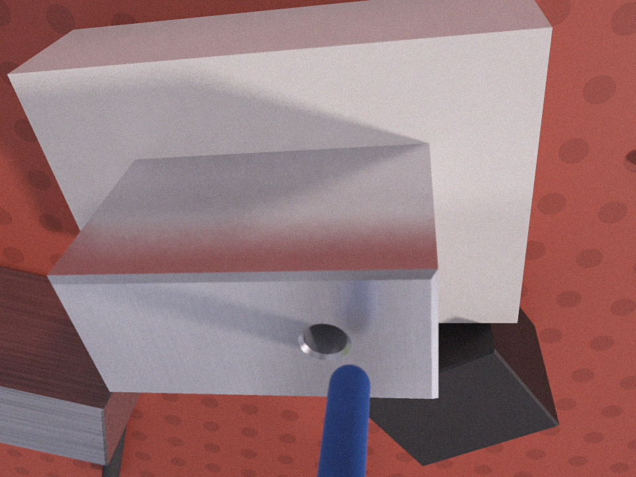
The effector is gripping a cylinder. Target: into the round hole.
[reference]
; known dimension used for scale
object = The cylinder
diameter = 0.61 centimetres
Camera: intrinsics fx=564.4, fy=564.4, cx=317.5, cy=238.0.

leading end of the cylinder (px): [351, 369]
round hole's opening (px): [324, 342]
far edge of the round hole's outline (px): [323, 357]
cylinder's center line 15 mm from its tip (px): [342, 460]
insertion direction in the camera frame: [0.12, -0.60, 0.79]
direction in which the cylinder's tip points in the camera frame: [0.12, -0.60, 0.79]
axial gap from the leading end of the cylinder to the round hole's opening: 4.1 mm
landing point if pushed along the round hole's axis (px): [353, 348]
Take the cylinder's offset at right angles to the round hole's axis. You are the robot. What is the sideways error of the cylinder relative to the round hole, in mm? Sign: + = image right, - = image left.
+4.5 mm
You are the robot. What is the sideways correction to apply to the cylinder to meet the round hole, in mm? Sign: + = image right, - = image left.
-4.5 mm
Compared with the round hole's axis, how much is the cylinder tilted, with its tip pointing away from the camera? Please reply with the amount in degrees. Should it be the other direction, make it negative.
0
